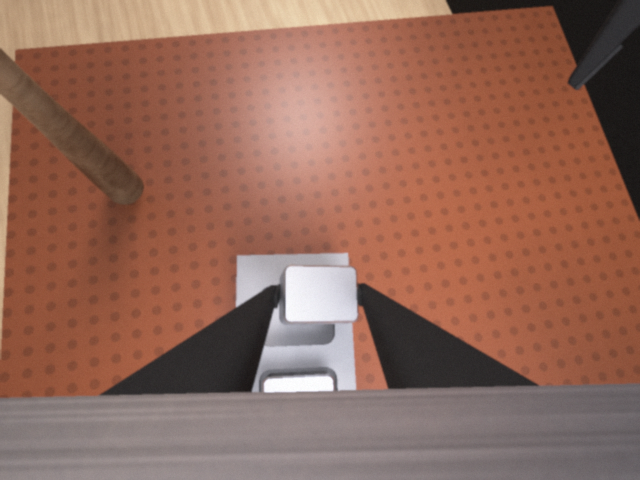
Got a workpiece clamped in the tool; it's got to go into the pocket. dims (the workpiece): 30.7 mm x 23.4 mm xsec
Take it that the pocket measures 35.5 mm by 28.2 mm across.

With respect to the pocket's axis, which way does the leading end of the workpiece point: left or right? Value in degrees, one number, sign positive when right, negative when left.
-6
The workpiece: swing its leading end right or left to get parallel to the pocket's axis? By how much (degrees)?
right, 6 degrees
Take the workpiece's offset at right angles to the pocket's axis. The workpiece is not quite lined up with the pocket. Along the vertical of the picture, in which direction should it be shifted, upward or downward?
Downward
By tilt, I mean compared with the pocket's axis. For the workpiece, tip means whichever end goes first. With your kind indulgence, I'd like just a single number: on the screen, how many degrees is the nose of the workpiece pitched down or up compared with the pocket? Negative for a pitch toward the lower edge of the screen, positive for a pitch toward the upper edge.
+2°
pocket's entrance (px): x=297, y=314
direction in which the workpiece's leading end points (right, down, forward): [-0.18, 0.23, 0.96]
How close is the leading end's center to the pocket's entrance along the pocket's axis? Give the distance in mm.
Can't tell exactly from nearly end-on: about 3 to 22 mm. A look from the side would help.
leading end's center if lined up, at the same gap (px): x=297, y=313
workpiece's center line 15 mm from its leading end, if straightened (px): x=314, y=294
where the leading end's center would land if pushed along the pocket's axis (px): x=311, y=300
